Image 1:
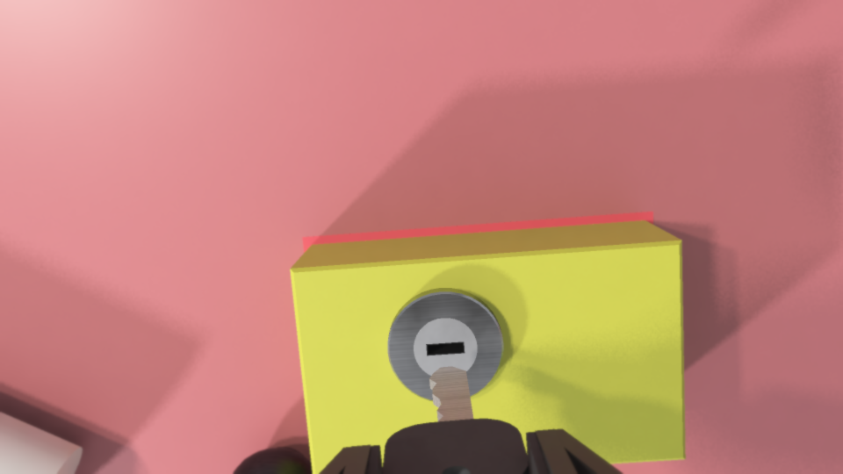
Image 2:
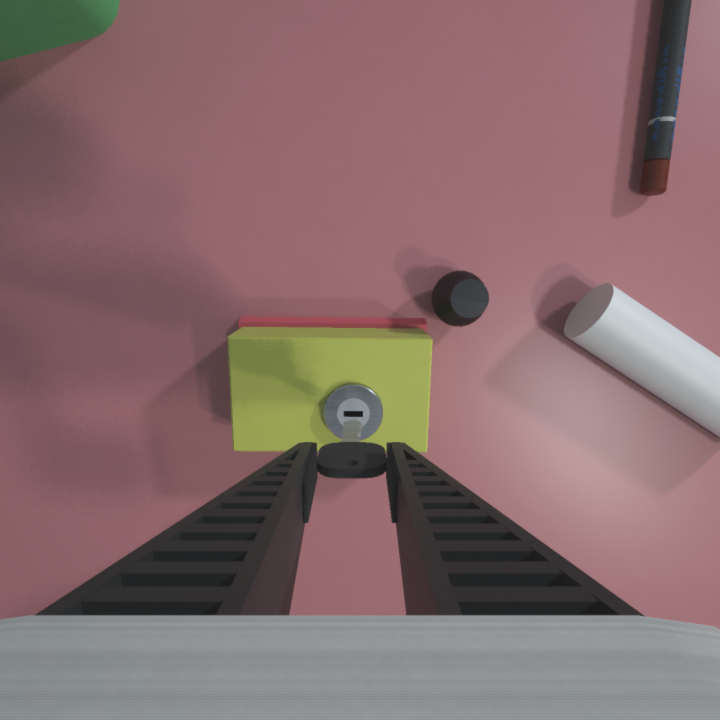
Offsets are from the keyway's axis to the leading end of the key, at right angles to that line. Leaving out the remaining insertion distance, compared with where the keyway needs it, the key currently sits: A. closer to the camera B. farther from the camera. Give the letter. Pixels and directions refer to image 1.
B

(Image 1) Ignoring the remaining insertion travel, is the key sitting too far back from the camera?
Yes.

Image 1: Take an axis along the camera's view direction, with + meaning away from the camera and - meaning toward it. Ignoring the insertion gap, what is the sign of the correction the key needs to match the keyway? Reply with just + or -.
-
